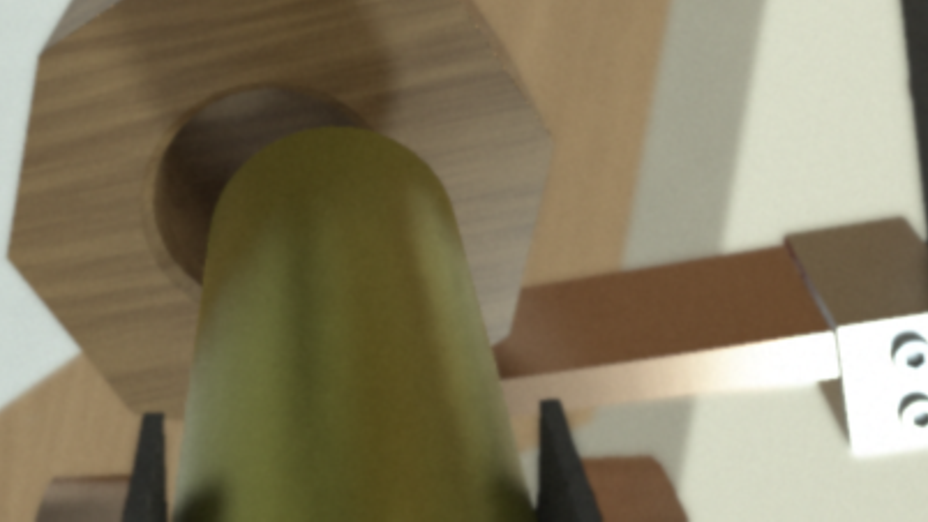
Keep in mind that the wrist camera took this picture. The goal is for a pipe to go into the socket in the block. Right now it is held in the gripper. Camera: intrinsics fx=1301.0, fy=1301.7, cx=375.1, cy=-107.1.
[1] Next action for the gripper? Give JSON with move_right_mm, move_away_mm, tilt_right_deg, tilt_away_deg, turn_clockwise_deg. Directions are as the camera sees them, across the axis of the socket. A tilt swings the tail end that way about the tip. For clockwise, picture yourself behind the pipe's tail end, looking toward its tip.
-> {"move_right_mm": -6.7, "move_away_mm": 2.2, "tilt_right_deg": 0, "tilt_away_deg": 0, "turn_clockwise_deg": 0}
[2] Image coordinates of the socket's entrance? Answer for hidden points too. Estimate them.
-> (269, 204)
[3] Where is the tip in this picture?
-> (334, 243)
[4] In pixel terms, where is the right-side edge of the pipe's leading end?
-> (457, 240)
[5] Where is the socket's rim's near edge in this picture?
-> (268, 93)
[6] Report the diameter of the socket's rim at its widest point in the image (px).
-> 235
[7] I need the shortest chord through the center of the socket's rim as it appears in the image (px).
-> 217
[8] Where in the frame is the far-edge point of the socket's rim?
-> (271, 311)
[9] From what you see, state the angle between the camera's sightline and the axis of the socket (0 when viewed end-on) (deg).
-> 25
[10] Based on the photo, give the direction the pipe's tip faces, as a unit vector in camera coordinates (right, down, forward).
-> [-0.06, -0.20, 0.98]
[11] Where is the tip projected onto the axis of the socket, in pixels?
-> (267, 265)
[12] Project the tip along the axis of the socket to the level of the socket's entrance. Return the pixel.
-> (330, 184)
